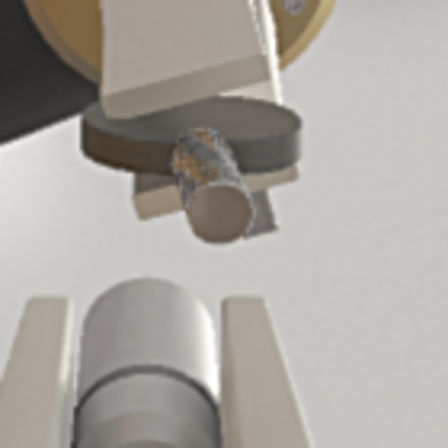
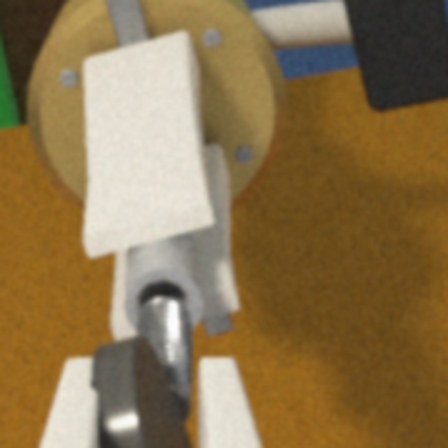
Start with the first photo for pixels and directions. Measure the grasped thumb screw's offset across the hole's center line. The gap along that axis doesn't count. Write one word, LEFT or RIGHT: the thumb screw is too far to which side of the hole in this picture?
RIGHT

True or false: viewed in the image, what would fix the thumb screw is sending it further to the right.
False

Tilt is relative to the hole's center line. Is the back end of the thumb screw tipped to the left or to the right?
left

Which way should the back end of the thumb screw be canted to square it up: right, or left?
It should be canted right.

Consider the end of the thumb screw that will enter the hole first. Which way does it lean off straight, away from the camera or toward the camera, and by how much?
Toward the camera, 4°

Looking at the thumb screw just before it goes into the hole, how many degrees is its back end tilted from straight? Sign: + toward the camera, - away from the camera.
-4°

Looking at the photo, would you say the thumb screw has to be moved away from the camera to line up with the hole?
Yes

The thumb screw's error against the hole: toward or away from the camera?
Toward
